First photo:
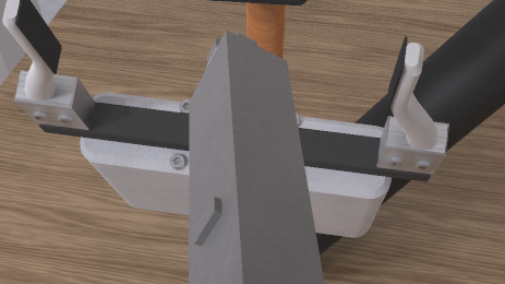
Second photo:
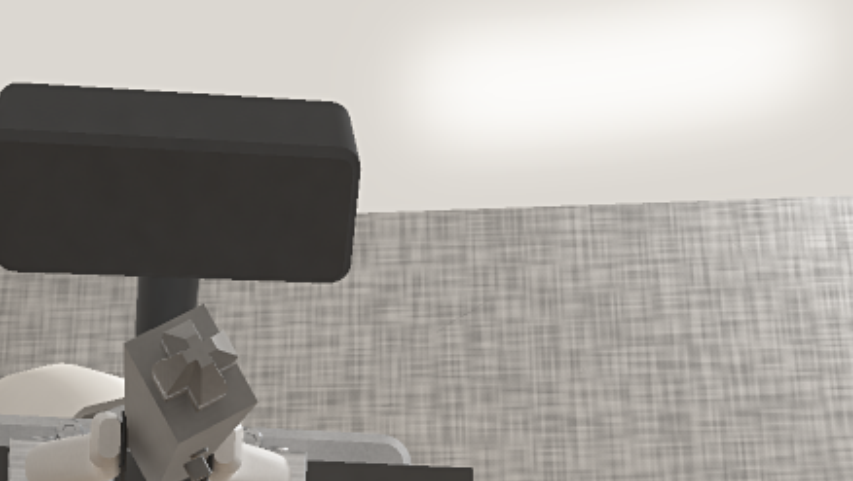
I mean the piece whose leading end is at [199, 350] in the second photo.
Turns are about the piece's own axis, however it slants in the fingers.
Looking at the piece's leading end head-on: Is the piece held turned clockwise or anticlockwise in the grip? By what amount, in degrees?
Anticlockwise, 31°
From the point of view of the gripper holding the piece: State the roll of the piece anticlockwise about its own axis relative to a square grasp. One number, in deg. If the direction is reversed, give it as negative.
-31
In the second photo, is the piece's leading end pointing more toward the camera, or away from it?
Toward
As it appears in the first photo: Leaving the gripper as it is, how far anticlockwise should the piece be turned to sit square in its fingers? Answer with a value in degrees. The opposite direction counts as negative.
31
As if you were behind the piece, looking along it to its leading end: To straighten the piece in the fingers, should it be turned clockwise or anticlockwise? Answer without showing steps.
Anticlockwise
